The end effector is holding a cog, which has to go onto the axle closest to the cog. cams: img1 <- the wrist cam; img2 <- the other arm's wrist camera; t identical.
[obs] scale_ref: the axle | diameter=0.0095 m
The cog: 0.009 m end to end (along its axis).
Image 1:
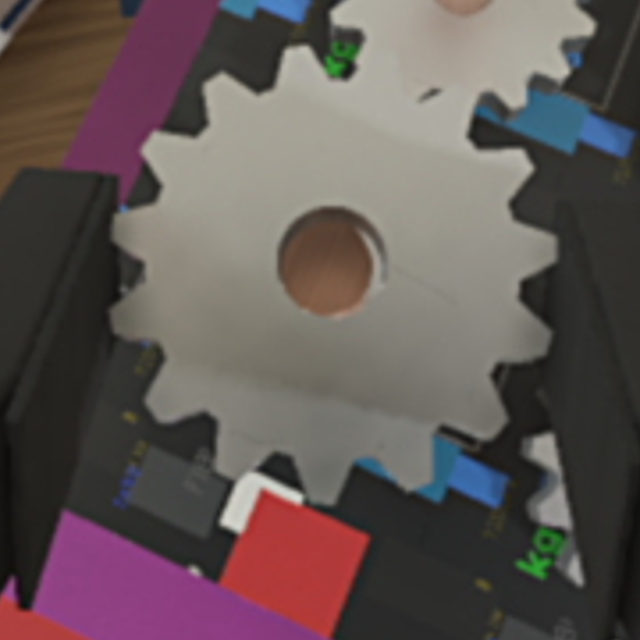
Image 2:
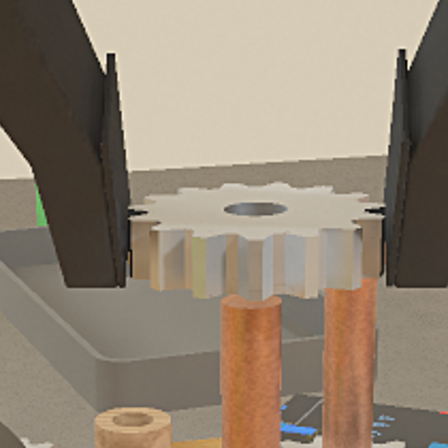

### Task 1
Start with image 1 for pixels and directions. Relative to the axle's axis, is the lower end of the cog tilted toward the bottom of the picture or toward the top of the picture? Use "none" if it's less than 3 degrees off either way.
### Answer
none
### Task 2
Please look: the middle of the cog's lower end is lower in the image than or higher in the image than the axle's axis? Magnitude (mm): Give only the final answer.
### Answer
lower, 1.4 mm
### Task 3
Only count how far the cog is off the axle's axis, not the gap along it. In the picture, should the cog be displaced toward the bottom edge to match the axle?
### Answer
No
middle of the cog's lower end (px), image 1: [331, 273]
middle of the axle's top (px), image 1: [325, 265]
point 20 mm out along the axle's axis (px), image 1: [326, 236]
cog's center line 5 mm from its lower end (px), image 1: [331, 266]
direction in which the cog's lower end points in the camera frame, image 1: [0.01, 0.32, 0.95]
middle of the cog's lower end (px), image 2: [255, 266]
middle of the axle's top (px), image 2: [251, 300]
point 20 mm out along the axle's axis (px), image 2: [252, 173]
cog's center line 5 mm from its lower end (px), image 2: [255, 234]
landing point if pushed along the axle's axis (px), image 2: [255, 302]
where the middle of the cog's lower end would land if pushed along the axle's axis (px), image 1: [330, 280]
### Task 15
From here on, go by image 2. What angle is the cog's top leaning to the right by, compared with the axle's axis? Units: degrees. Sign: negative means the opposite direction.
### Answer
0
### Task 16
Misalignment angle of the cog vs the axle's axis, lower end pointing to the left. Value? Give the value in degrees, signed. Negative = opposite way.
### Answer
0
